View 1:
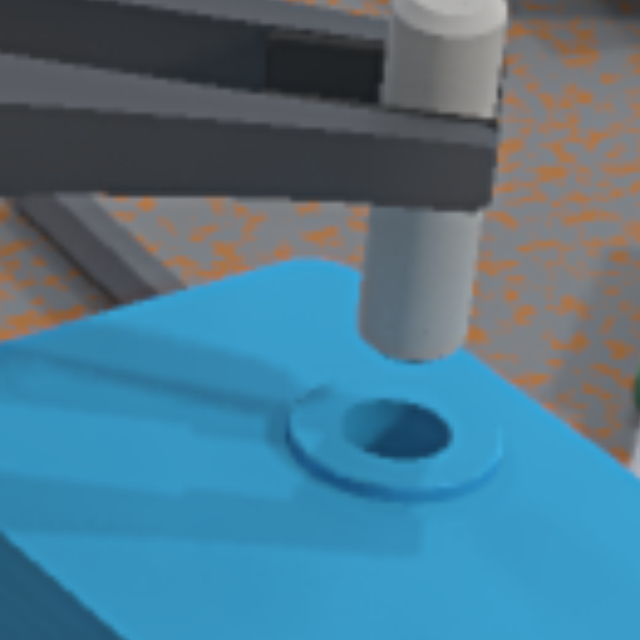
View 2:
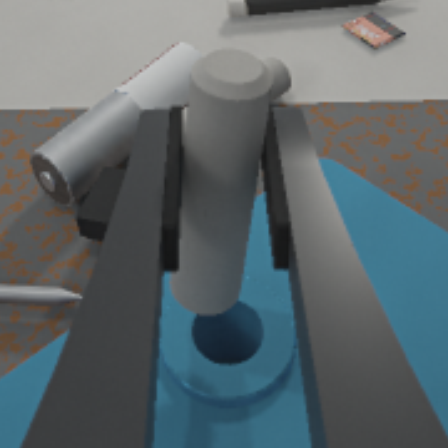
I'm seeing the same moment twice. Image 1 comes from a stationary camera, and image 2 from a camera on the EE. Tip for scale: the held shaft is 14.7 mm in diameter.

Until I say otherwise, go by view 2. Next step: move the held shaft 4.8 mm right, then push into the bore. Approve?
Not yet. Tilt the held shaft's back end 5.9° left, pivoting on its tip. Then make that move, and slide it straight in.
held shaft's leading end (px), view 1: (409, 339)
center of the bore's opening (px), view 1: (395, 429)
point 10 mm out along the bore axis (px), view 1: (403, 365)
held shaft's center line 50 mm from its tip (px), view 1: (448, 21)
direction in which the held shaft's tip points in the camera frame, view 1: [-0.04, 0.82, 0.58]
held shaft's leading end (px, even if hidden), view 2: (204, 289)
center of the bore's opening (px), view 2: (227, 330)
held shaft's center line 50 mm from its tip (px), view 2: (230, 86)
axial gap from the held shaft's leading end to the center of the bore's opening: 11.2 mm
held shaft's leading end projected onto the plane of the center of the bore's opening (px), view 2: (205, 328)
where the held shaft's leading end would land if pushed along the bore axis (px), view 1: (400, 411)
